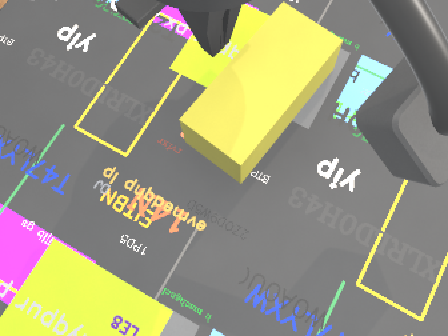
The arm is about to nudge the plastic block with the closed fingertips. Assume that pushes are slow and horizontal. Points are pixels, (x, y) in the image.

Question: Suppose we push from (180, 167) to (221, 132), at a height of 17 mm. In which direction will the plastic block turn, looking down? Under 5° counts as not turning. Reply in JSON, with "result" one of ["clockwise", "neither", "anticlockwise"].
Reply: {"result": "neither"}
